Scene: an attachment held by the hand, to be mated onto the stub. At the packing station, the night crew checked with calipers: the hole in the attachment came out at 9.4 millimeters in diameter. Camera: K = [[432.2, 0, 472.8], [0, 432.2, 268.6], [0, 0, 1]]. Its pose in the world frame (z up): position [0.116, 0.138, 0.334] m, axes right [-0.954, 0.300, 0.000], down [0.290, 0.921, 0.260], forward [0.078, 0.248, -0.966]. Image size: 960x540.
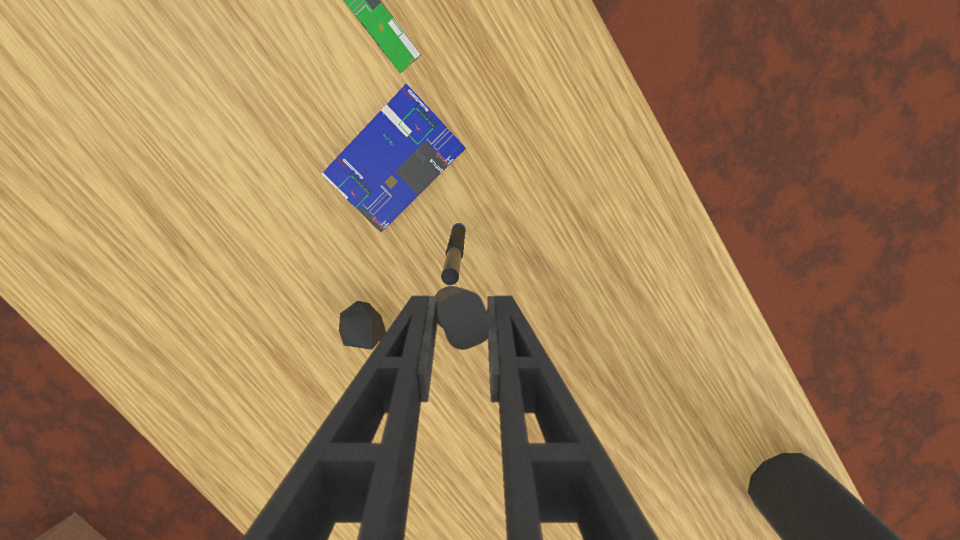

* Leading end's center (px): (451, 305)
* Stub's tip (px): (450, 276)
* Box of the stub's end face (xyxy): [441, 268, 459, 285]
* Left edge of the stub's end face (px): (441, 275)
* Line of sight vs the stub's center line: 16°
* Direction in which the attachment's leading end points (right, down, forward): [-0.12, 0.01, 0.99]
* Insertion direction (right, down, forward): [0.00, -0.26, 0.97]
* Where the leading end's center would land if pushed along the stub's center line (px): (456, 266)
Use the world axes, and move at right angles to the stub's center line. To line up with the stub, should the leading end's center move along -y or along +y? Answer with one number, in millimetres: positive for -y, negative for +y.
-4
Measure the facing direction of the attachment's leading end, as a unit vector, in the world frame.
[0.19, 0.22, -0.96]
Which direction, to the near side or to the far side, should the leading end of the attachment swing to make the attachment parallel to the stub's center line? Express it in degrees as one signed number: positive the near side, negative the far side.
+17
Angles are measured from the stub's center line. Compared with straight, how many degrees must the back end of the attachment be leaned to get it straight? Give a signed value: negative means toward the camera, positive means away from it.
+17°
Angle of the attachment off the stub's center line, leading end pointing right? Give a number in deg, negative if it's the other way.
-4
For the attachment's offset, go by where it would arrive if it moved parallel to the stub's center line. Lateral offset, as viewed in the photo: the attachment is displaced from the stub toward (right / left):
Right
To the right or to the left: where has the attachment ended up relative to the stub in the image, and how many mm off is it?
To the right, 2 mm
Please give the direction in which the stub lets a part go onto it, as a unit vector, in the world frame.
[0.00, 0.00, -1.00]
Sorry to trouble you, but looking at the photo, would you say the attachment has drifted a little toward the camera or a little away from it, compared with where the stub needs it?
toward
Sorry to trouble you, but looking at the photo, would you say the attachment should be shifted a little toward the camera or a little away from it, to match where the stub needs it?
away
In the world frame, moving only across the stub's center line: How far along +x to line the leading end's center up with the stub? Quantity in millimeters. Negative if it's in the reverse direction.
+5
